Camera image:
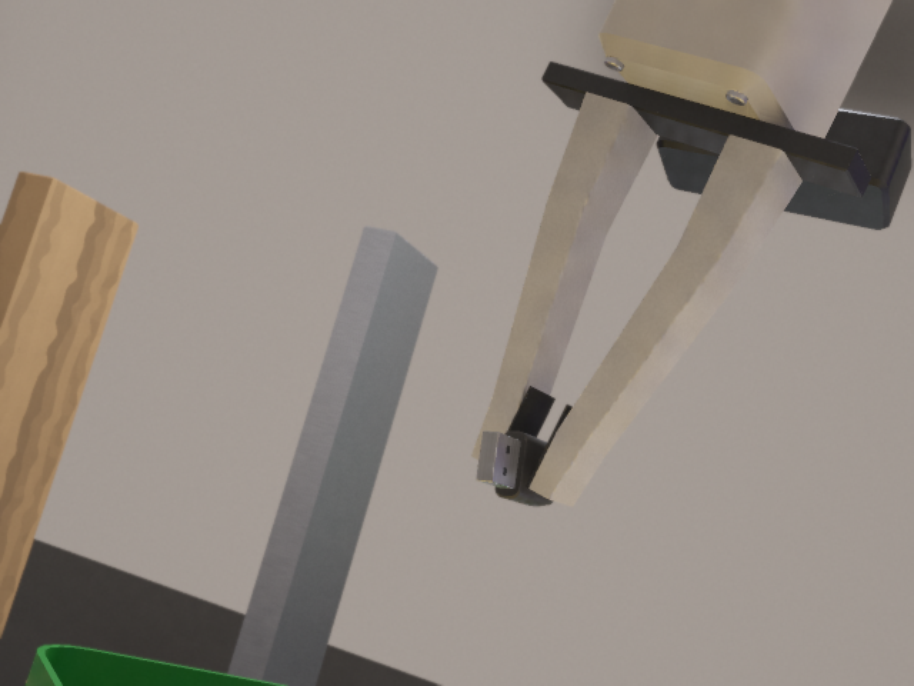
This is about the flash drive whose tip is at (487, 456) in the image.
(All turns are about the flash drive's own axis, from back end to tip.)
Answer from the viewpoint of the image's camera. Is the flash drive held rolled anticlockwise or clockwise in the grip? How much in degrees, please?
Anticlockwise, 21°
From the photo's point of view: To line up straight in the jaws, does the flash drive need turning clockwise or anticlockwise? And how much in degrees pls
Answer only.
Clockwise, 21°
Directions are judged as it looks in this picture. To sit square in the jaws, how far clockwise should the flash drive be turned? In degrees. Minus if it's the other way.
21
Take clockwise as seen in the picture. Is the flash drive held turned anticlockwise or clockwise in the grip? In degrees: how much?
Anticlockwise, 21°
